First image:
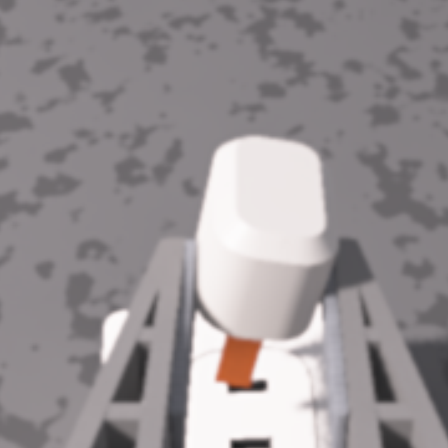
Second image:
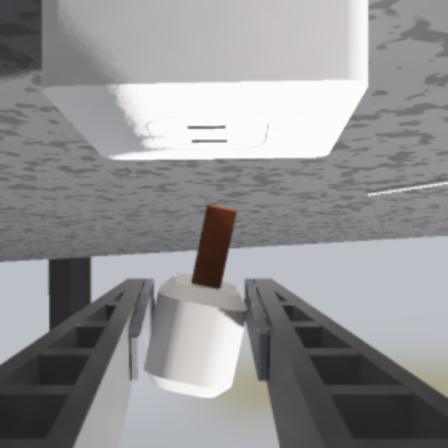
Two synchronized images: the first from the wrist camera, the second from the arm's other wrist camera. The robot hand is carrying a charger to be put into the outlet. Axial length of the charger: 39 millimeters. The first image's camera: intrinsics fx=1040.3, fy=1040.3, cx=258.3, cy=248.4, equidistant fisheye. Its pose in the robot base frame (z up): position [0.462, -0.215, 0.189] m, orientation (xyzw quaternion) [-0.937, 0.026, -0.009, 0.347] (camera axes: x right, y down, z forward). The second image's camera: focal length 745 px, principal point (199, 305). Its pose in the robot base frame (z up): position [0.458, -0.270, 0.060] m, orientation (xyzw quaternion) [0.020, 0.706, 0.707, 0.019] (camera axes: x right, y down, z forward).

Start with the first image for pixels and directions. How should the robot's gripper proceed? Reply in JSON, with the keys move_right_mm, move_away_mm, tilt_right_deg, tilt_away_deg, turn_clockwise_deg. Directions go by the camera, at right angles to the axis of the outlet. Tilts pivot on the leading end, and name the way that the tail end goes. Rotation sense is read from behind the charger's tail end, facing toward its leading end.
{"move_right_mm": 2.8, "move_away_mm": -3.3, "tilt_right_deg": -12, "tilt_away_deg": -8, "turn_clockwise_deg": -3}

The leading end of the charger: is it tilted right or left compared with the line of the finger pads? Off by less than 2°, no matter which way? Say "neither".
Left
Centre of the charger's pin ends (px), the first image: (231, 355)
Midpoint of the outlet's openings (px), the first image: (249, 414)
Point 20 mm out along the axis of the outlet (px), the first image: (248, 353)
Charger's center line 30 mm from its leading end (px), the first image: (266, 228)
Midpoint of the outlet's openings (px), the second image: (208, 134)
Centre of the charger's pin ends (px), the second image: (221, 206)
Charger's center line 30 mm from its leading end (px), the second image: (193, 341)
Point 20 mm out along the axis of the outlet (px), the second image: (208, 230)
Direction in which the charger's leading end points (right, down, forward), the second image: [0.20, -0.97, -0.14]
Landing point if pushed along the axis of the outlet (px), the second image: (221, 138)
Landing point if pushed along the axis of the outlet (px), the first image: (233, 400)

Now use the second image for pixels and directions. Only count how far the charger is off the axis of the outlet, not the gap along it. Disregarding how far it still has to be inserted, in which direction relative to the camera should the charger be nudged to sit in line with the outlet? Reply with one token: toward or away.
toward

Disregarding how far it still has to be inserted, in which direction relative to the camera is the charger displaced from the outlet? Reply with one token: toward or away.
away

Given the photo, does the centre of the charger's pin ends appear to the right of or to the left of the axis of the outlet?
Right

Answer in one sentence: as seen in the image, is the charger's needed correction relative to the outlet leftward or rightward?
Its needed correction is leftward.
